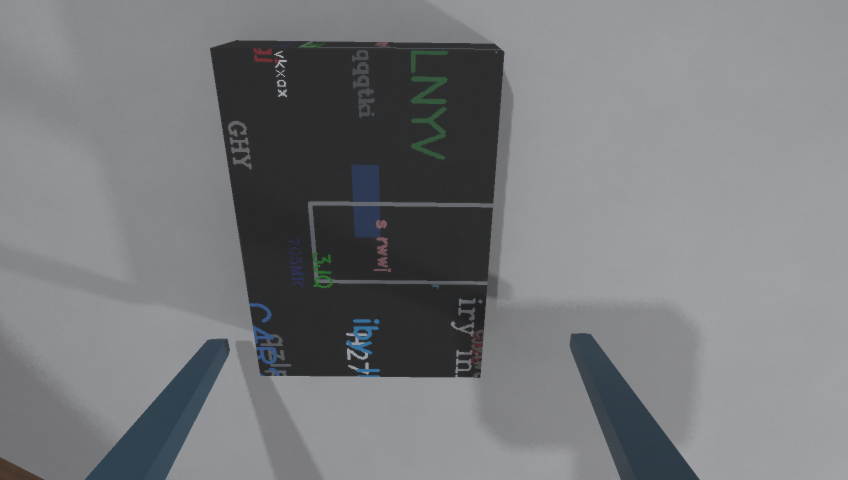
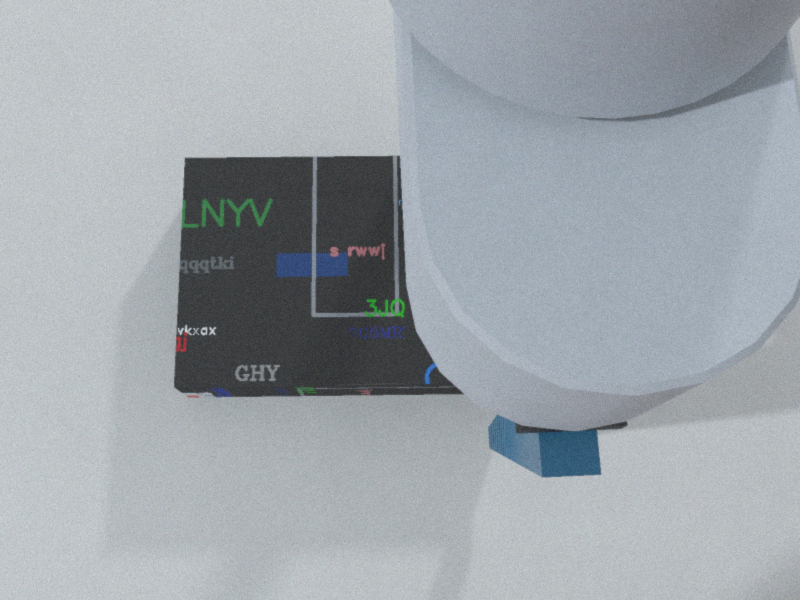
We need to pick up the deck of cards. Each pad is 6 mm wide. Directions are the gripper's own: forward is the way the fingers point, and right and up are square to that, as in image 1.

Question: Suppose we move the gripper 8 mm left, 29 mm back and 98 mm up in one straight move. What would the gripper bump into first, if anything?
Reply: Nothing
